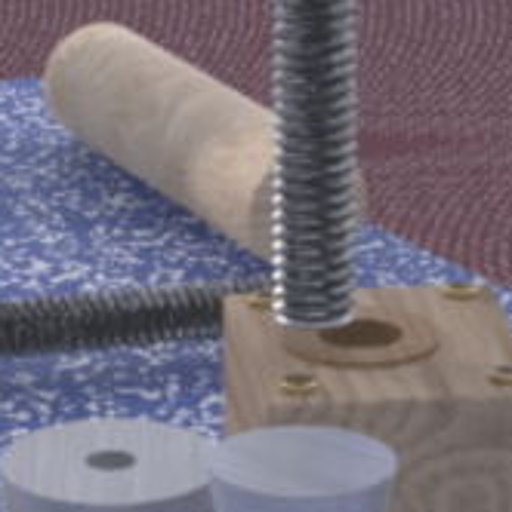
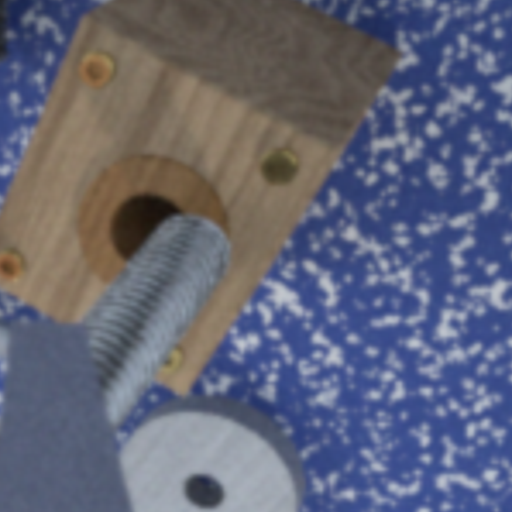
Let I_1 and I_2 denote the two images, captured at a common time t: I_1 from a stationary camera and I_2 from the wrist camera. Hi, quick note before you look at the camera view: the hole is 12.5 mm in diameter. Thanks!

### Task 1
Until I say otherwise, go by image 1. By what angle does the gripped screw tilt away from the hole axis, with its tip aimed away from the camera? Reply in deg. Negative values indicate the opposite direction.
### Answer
-2

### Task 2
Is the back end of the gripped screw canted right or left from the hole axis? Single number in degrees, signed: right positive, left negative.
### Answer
-1

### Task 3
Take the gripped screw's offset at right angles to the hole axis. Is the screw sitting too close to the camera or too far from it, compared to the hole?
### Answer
Too close
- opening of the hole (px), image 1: (360, 333)
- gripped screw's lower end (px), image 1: (314, 318)
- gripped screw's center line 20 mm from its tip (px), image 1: (314, 186)
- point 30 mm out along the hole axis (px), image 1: (364, 137)
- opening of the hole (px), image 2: (149, 233)
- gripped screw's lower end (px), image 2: (191, 250)
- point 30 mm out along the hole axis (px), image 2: (75, 313)
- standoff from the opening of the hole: 3.7 mm
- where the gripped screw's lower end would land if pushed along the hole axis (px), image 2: (199, 241)
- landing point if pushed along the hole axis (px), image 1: (314, 342)

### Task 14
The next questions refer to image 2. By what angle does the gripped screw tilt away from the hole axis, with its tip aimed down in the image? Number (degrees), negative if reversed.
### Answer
-2

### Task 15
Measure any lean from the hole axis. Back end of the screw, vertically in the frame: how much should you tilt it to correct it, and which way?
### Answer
2°, up
